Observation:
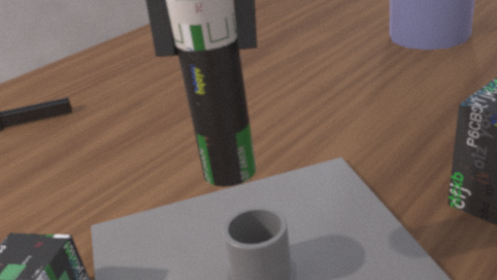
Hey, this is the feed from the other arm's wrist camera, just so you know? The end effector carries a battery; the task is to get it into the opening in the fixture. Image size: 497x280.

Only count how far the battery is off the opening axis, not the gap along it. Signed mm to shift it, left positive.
-6.4 mm
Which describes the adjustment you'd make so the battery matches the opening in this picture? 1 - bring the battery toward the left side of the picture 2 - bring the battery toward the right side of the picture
2
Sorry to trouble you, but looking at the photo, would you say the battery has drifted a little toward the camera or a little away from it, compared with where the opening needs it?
toward
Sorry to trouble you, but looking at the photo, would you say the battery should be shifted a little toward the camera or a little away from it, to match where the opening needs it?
away
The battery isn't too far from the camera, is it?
No, it isn't.
